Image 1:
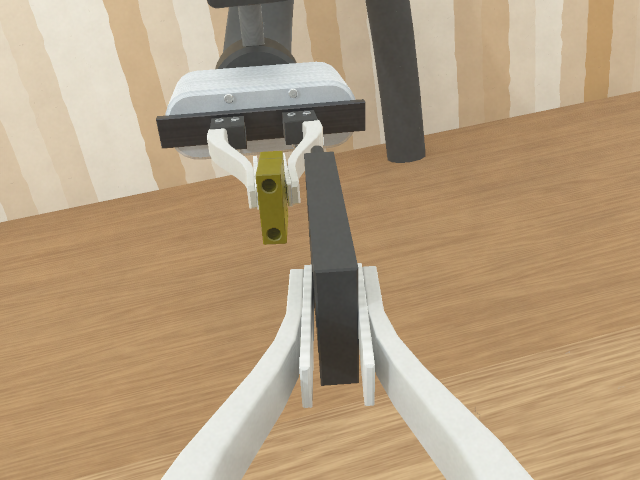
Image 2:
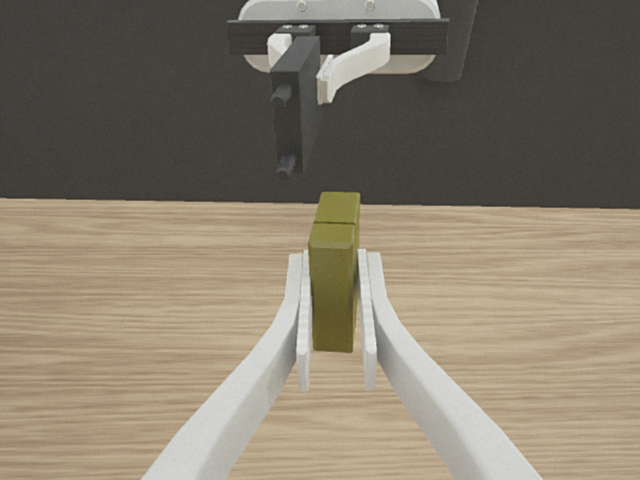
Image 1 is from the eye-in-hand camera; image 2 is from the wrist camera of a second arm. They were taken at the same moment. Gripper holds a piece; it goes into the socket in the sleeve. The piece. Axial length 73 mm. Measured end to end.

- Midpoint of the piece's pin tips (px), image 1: (318, 180)
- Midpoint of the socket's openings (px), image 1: (271, 210)
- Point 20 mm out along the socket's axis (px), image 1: (268, 237)
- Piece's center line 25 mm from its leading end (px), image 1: (323, 218)
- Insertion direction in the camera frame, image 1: [-0.03, -0.50, 0.86]
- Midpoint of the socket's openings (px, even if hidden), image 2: (341, 244)
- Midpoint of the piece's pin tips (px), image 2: (280, 140)
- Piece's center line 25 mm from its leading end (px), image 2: (293, 113)
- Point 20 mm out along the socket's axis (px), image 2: (347, 207)
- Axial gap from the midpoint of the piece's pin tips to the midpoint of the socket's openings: 19 mm
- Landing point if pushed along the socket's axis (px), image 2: (264, 169)
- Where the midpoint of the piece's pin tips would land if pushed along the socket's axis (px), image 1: (317, 158)
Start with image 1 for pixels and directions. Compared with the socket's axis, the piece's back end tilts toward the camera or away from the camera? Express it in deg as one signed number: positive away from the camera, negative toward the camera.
1
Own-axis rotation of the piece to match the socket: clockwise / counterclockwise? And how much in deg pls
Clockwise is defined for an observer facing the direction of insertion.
0°
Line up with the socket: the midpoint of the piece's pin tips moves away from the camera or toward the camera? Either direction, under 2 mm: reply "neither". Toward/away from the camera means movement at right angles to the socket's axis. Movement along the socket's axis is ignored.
Away
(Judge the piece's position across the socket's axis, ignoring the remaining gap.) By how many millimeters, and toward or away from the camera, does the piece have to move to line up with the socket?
22 mm away from the camera.
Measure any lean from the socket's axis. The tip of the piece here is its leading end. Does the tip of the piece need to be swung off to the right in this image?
Yes.
